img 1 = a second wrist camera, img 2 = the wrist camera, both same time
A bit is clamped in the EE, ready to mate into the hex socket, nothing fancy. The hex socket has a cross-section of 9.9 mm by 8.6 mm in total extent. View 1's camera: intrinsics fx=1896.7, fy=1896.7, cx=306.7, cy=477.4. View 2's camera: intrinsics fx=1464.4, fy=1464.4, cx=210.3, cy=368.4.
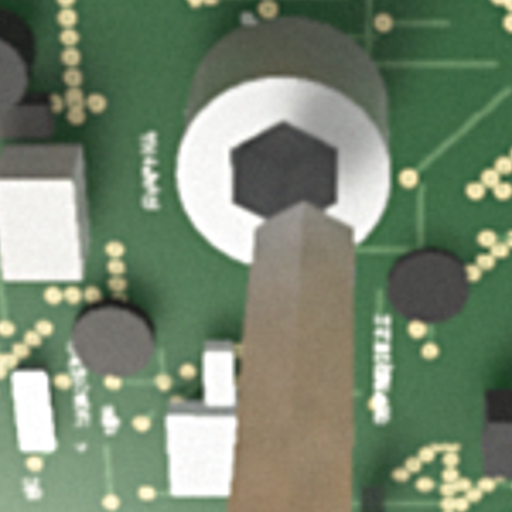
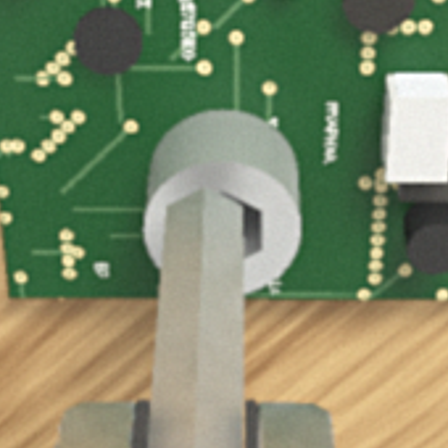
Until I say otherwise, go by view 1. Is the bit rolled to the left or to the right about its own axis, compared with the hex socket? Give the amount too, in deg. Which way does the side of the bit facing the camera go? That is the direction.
right, 0.1 degrees
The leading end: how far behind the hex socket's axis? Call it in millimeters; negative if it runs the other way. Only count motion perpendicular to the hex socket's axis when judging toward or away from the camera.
3.7
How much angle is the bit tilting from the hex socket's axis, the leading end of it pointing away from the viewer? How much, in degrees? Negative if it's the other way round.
-0.7
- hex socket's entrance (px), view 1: (283,176)
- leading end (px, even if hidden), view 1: (304,248)
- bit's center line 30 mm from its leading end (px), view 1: (292,478)
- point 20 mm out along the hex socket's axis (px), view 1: (275,307)
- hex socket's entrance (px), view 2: (222,231)
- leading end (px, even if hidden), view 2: (204,222)
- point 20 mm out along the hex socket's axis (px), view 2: (219,338)
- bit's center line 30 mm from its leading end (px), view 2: (198,396)
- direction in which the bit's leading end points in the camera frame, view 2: [0.01, -0.59, 0.81]
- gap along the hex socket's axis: 4.7 mm
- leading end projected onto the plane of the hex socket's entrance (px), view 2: (205,199)
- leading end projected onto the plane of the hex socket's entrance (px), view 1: (305,219)
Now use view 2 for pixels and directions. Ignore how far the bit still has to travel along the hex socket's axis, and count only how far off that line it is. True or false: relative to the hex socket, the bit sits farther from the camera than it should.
False
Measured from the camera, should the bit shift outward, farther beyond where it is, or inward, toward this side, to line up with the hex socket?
Outward
